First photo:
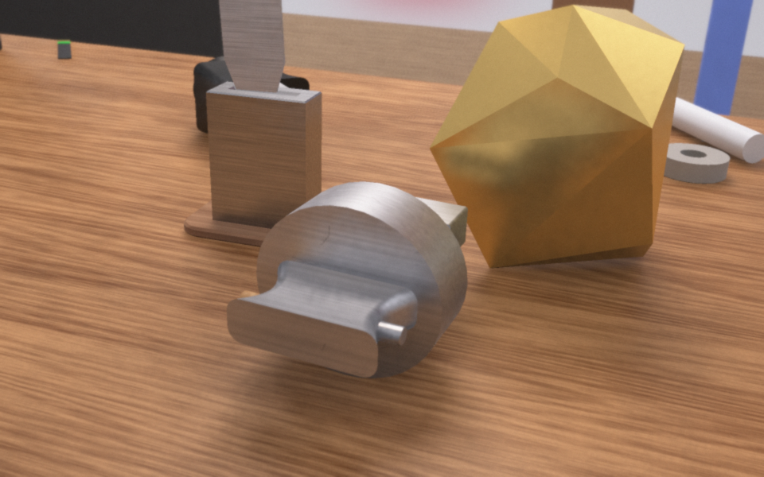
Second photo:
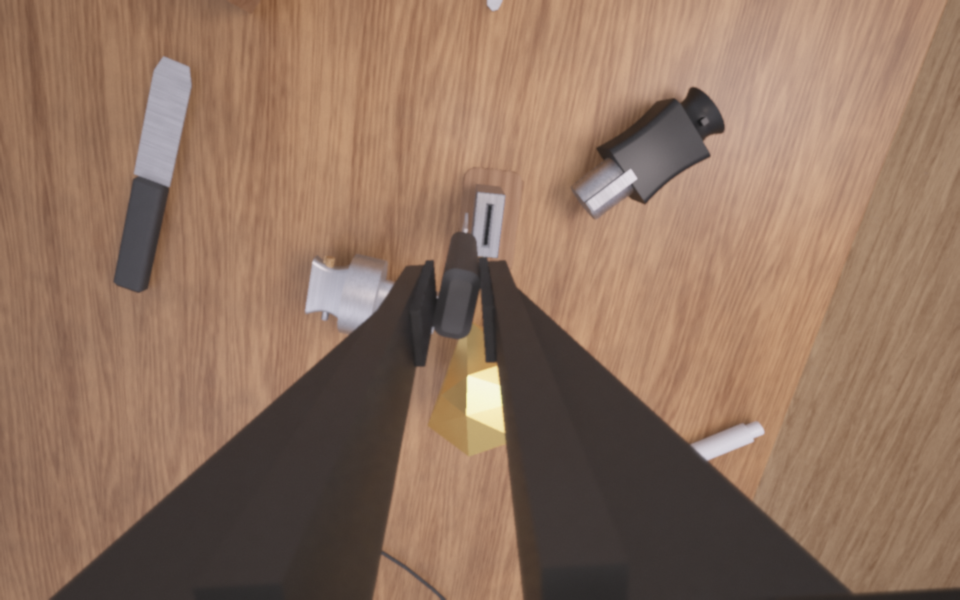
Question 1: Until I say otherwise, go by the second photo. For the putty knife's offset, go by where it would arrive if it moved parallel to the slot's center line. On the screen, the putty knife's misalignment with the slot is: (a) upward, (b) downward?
(b) downward

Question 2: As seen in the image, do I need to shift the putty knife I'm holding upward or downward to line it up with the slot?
upward

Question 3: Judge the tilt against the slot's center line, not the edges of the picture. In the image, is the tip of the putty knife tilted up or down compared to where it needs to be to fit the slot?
down

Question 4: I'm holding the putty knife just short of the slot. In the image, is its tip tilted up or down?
Down

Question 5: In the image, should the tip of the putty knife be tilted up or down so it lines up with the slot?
up

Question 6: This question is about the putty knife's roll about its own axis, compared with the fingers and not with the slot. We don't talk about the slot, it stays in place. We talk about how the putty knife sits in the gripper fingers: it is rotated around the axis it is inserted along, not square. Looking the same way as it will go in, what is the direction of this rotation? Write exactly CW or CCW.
CW

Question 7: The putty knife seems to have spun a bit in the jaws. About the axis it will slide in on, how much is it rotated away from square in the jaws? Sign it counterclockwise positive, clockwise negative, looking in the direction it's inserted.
-15°

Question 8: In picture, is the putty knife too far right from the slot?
No

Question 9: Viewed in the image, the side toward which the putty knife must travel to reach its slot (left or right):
Right

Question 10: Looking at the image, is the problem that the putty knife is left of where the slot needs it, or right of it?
It's left of it.

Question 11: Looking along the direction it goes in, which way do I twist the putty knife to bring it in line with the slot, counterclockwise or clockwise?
Twist it 6° counterclockwise.

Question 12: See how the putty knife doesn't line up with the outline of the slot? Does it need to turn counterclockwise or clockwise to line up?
counterclockwise

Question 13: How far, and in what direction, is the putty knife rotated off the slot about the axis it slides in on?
6 degrees clockwise
